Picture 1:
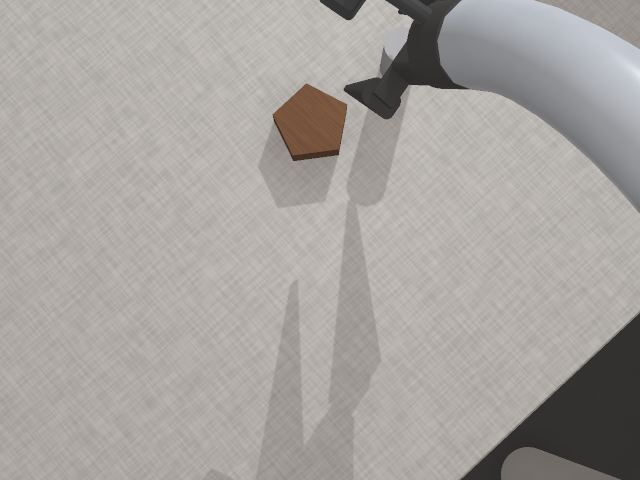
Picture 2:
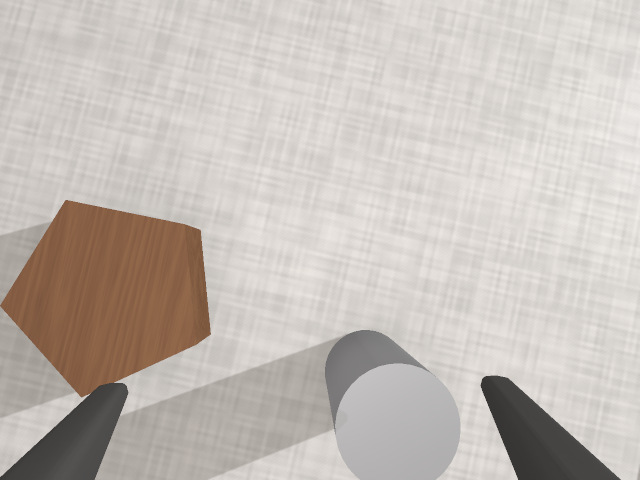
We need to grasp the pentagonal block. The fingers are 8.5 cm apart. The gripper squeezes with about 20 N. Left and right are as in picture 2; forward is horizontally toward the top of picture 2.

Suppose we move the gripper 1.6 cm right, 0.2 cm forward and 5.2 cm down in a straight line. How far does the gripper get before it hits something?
All the way
